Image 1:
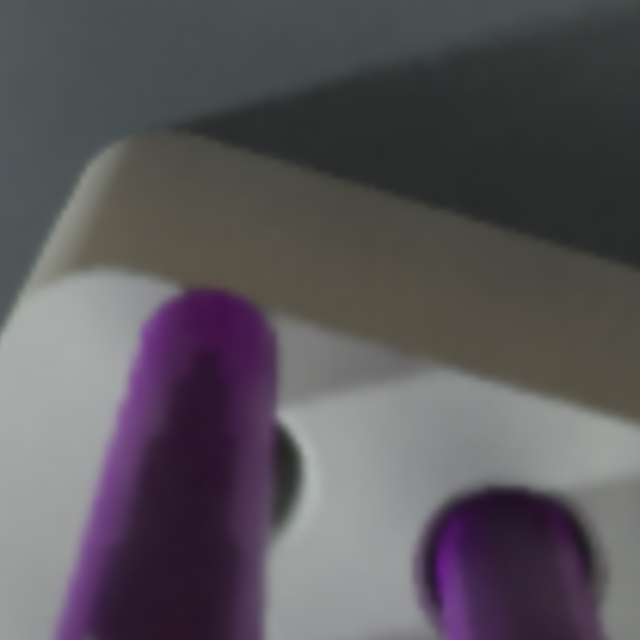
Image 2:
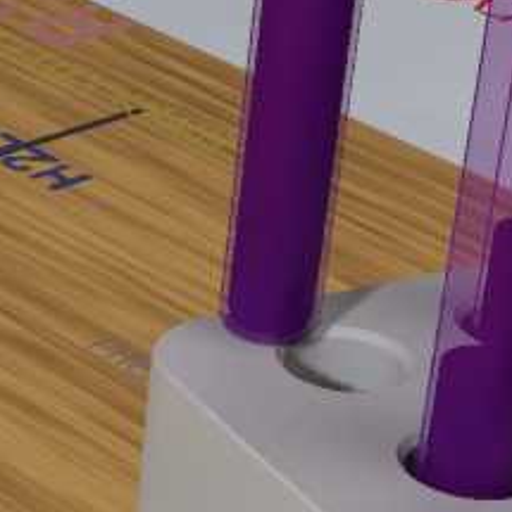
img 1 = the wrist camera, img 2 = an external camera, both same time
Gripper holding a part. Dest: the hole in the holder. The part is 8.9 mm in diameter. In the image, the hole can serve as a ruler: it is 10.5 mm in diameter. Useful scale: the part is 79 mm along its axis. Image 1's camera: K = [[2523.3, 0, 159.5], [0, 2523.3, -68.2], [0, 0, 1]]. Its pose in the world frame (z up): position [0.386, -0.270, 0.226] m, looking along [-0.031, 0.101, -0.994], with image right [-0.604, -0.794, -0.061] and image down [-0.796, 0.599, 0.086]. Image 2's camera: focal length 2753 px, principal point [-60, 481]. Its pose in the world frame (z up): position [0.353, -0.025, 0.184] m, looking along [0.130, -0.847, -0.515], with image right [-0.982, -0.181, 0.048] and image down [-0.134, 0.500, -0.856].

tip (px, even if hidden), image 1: [208, 354]
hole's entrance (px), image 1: [221, 482]
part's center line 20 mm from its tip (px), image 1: [192, 448]
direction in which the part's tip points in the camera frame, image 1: [0.06, -0.09, 0.99]
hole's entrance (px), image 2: [345, 358]
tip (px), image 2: [268, 324]
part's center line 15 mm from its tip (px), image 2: [287, 167]
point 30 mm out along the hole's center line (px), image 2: [391, 30]
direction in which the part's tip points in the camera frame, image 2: [-0.05, 0.86, 0.52]
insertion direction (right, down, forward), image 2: [-0.05, 0.86, 0.52]
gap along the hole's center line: 0.1 mm
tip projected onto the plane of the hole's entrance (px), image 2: [268, 325]
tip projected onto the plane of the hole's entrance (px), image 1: [208, 353]
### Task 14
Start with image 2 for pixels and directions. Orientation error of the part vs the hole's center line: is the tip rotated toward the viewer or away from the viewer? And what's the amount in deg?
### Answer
0°
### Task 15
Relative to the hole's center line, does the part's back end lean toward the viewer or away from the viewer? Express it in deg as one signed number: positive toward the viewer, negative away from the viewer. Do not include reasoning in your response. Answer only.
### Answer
0
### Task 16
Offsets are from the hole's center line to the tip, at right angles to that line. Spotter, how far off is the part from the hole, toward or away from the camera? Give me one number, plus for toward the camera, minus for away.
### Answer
-4.3 mm
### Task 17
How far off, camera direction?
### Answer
4.3 mm too far from the camera.
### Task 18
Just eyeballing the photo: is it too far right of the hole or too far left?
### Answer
It's too far left.
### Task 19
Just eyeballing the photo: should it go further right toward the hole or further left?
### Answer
It should go further right.
